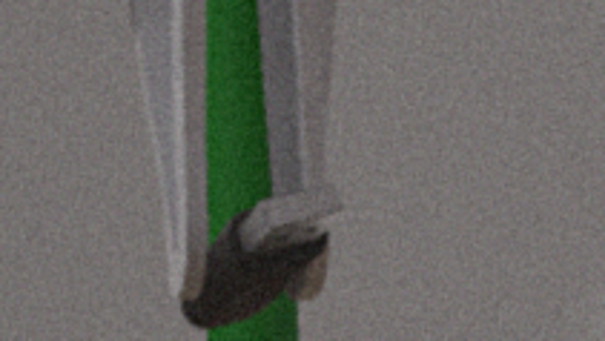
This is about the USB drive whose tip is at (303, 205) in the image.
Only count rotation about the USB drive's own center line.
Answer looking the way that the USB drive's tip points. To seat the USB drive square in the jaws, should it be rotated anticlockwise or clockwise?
anticlockwise

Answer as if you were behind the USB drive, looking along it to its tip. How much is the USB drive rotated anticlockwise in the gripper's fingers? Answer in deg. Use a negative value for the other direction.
-17.6

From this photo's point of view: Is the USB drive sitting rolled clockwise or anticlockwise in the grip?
anticlockwise

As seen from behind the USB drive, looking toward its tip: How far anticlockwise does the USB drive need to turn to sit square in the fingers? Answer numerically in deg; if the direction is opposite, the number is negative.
17.6
